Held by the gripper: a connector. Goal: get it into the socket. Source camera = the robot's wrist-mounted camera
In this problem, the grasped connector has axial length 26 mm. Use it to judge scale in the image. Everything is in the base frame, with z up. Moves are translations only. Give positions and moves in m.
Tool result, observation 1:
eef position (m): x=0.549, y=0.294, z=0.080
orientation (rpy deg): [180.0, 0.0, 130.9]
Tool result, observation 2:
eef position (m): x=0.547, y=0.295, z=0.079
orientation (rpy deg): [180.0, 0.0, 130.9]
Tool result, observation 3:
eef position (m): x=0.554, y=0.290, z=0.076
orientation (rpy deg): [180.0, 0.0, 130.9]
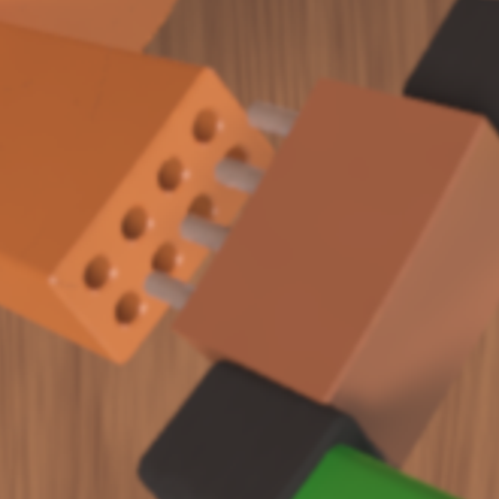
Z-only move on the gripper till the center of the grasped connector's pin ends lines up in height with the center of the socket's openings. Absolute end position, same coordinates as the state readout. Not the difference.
x=0.554, y=0.290, z=0.068
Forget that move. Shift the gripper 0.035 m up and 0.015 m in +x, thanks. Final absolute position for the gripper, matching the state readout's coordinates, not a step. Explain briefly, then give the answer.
Now at x=0.554, y=0.290, z=0.076
Move by x=0.015, y=0.000, z=0.035
x: 0.554 + 0.015 = 0.569
y: 0.290 + 0.000 = 0.290
z: 0.076 + 0.035 = 0.111
=> x=0.569, y=0.290, z=0.111
